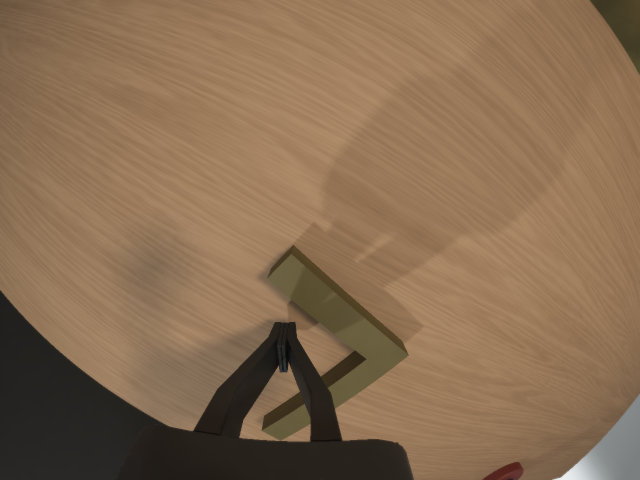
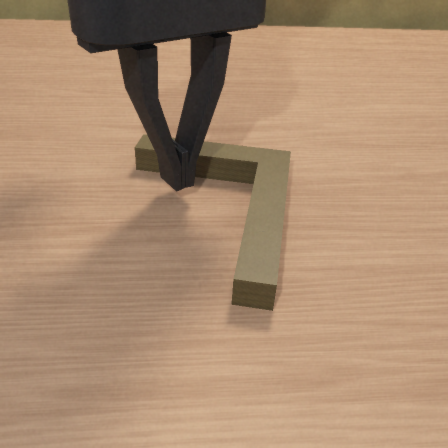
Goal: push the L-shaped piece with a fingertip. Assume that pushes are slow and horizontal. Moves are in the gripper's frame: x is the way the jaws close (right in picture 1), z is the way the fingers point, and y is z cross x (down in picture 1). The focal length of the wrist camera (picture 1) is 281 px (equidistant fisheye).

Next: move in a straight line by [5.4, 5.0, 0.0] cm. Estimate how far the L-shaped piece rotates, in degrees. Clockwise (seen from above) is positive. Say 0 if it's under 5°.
0

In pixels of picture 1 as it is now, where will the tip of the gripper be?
[360, 384]

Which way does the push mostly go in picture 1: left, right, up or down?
right
